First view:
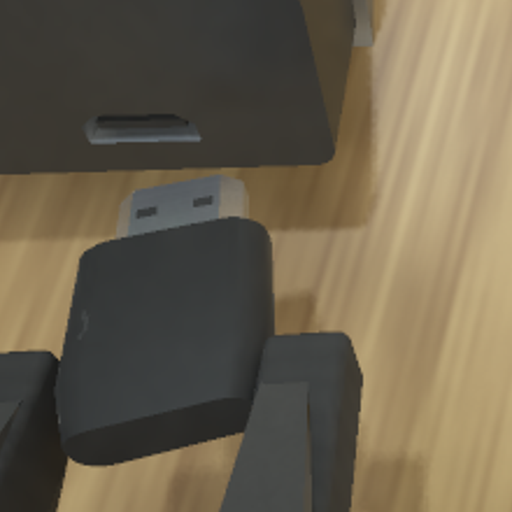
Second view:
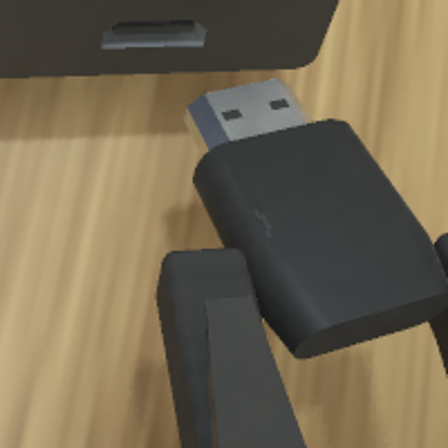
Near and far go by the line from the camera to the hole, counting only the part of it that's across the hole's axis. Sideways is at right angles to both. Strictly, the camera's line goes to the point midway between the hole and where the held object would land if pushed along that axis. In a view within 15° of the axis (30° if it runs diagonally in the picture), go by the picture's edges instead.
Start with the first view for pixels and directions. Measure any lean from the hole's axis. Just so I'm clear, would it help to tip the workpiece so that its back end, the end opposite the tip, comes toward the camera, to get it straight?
No
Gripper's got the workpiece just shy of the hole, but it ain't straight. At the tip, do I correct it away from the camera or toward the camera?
Toward
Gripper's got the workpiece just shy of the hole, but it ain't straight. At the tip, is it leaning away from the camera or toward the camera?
Away
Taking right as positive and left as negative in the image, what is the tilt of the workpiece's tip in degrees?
-9°
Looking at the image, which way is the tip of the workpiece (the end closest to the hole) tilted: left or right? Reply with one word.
left
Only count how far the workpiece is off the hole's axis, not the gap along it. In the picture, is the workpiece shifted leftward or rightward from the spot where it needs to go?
It's shifted rightward.
